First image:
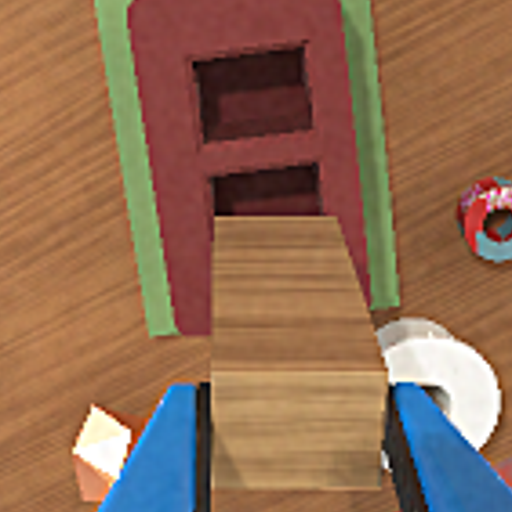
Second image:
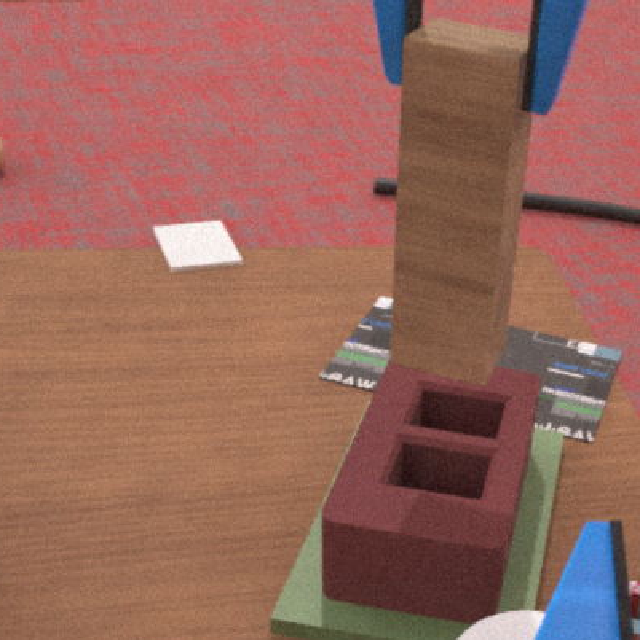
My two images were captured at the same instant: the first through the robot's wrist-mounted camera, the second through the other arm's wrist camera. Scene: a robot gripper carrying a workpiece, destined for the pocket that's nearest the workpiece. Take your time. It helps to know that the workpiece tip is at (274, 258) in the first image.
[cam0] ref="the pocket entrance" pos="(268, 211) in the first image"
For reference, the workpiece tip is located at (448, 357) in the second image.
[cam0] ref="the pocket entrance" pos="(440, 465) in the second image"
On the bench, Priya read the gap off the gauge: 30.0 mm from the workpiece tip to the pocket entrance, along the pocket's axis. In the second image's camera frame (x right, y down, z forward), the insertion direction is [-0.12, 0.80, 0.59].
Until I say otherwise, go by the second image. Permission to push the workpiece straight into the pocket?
No. Twist the workpiece 7.4° counterclockwise, as seen from its back end. Then guide it straight in.
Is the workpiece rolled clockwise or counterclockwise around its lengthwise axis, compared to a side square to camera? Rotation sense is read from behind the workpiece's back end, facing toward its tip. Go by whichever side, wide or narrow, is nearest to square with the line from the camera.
Clockwise
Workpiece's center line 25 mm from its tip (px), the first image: (281, 308)
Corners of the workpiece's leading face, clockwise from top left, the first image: (213, 215), (335, 215), (333, 301), (214, 301)
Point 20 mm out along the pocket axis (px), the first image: (273, 242)
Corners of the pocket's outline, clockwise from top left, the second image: (403, 437), (492, 452), (481, 495), (386, 479)
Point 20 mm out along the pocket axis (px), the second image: (446, 396)
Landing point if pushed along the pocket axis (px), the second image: (439, 464)
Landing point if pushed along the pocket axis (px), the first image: (267, 210)
